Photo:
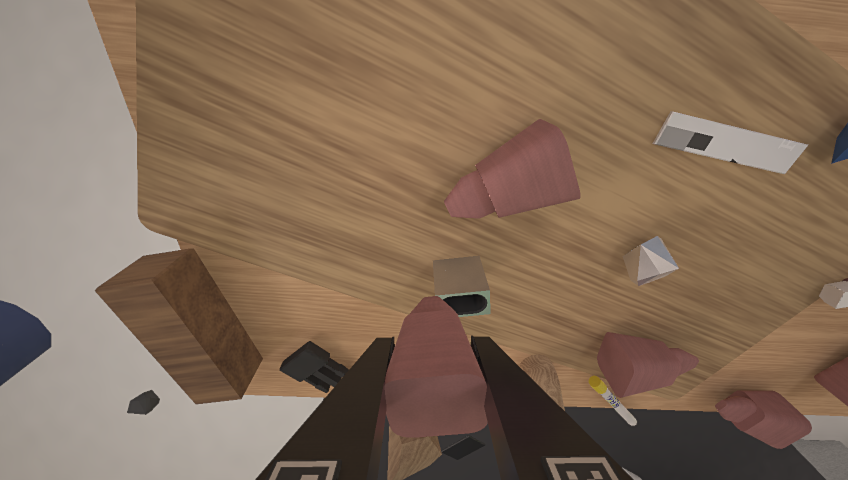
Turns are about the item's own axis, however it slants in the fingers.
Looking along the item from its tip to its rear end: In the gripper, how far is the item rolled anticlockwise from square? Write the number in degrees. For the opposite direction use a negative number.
-7
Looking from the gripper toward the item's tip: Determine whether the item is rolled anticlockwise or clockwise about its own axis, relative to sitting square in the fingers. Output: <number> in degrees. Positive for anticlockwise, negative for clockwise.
+7
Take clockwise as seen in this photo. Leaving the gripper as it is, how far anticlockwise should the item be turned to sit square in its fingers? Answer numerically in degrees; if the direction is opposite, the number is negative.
-7
